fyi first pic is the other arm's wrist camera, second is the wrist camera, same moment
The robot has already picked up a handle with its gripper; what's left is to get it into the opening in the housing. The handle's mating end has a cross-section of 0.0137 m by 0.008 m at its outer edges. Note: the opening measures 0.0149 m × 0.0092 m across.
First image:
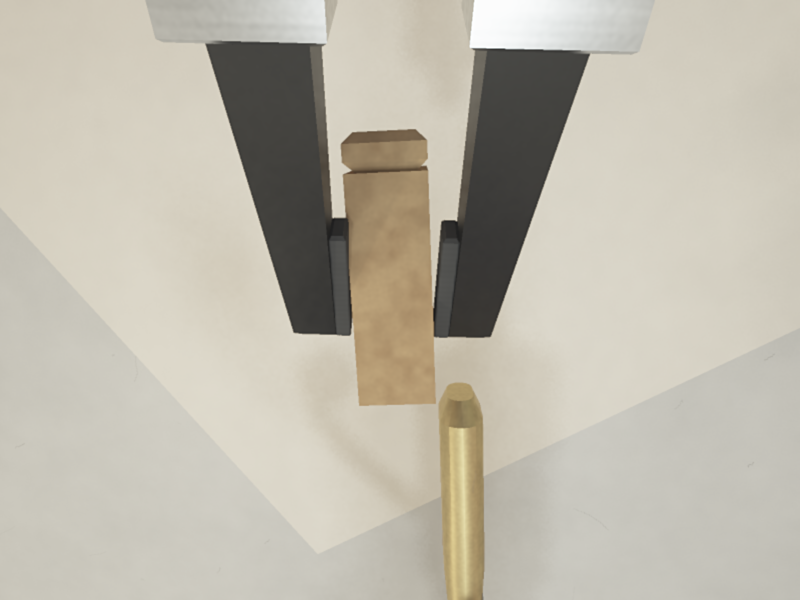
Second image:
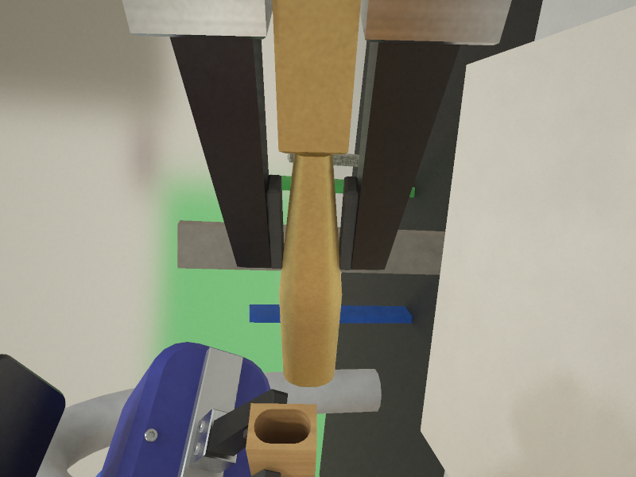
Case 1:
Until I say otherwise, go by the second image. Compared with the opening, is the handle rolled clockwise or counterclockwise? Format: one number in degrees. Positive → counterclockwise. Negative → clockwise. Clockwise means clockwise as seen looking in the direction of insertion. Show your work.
Across its leading end, its midline runs from (293, 378) to (323, 379)
Matched to the opening, that would run from (293, 378) to (323, 379)
So it's rolled about 0°
So: 0

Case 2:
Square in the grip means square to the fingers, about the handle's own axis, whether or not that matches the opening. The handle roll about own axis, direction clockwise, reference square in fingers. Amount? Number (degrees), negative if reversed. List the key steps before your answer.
Across its leading end, its midline runs from (293, 378) to (323, 379)
Square in the fingers, that would run from (293, 378) to (323, 379)
So it's rolled about 0°
So: 0

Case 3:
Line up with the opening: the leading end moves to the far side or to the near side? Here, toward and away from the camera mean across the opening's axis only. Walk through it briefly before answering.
The second image: leading end at (308, 378), opening at (282, 425)
The first image: leading end at (459, 391), opening at (399, 382)
Let g be the gap along the axis, d the offset away from the second image's camera, and s the offset to the right in the second image
s ≈ 7.2 mm
In the second image it looks 11.1 mm out along the axis: 0.41 g + 0.91 d - 0.06 s = 11.1
In the first image it looks 2.2 mm out along the axis: 0.92 g + 0.04 d - 0.39 s = 2.2
Solving: g = 5.0 mm, d = 10.4 mm
So: Near side

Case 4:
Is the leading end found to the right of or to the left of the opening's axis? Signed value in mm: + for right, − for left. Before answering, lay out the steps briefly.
Leading end at (308, 378), opening at (282, 425)
Gap along the axis ≈ 5.0 mm
Pushed straight in, it lands at (308, 388)
Its miss has a component of 26.7 px right
Scale that way ≈ 3.69 px/mm
Offset = 26.7 / 3.69 = 7.2 mm
So: 7.2

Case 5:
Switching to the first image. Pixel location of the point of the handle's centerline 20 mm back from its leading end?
(461, 485)

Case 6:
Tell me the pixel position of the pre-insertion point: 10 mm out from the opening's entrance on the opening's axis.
(401, 434)

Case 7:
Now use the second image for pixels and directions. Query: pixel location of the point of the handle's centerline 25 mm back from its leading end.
(309, 324)

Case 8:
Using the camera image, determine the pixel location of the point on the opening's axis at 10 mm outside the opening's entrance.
(281, 408)

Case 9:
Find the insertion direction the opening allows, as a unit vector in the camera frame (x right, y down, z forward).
[-0.02, 0.72, 0.69]

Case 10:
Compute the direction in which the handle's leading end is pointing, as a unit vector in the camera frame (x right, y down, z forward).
[-0.02, 0.72, 0.69]

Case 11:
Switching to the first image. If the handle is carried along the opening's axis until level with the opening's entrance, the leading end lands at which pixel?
(459, 365)
